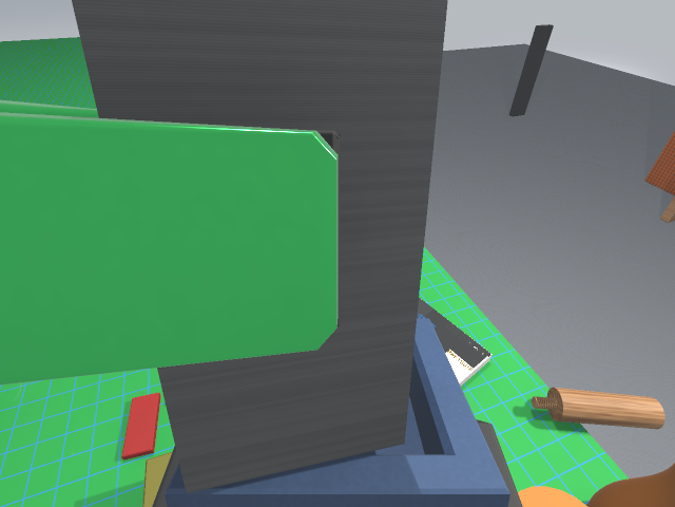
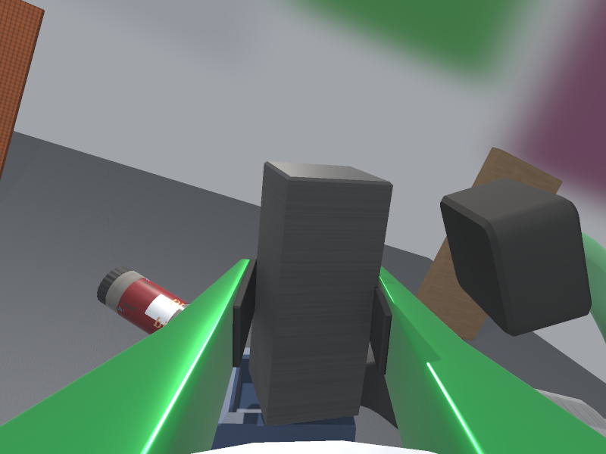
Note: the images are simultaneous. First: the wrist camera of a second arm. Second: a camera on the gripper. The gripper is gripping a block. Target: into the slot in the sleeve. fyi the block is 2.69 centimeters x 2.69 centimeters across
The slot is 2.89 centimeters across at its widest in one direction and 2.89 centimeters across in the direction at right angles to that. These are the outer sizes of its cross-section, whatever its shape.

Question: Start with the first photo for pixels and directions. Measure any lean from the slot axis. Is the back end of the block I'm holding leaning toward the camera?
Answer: Yes.
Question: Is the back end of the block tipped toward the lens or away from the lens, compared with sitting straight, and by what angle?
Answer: Toward the lens, 2.9°
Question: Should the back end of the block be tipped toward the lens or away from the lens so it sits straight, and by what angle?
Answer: Away from the lens, 2.9°
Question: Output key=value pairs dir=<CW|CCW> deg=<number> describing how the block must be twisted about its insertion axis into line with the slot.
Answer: dir=CW deg=14.3
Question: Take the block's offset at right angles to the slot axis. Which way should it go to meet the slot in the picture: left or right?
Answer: Right
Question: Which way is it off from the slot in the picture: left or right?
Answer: Left
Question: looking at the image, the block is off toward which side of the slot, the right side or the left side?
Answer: the left side
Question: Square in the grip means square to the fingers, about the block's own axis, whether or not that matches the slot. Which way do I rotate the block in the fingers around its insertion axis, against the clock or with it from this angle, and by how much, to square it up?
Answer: With the clock, 17.3°
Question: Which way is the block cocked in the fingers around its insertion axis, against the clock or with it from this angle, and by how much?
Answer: Against the clock, 17.3°
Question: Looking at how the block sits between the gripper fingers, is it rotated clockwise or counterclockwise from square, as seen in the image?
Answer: Counterclockwise
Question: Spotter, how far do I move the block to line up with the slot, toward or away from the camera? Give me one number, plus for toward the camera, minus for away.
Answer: -4.6 mm
